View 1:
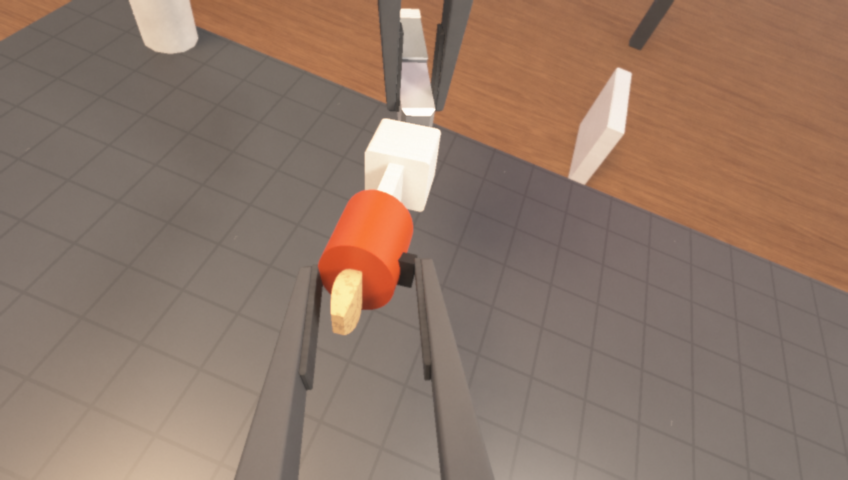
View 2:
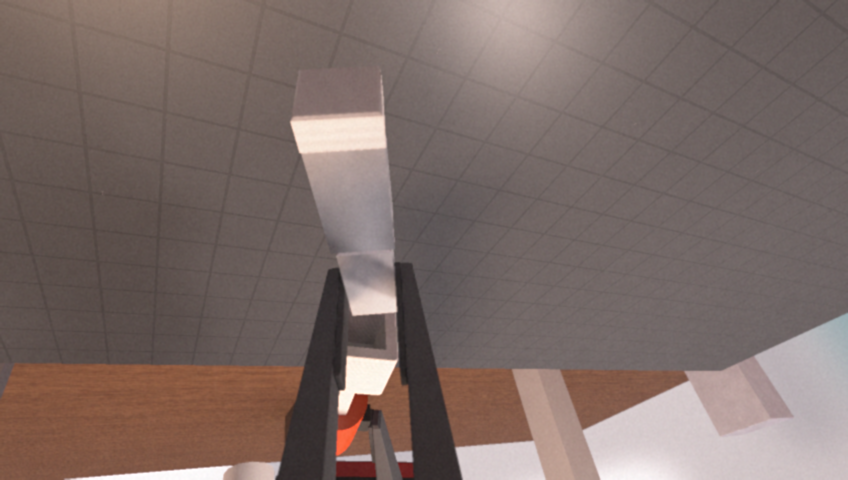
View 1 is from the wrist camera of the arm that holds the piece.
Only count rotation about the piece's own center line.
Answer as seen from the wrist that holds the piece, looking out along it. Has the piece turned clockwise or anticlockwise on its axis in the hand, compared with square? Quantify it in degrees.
clockwise, 6°
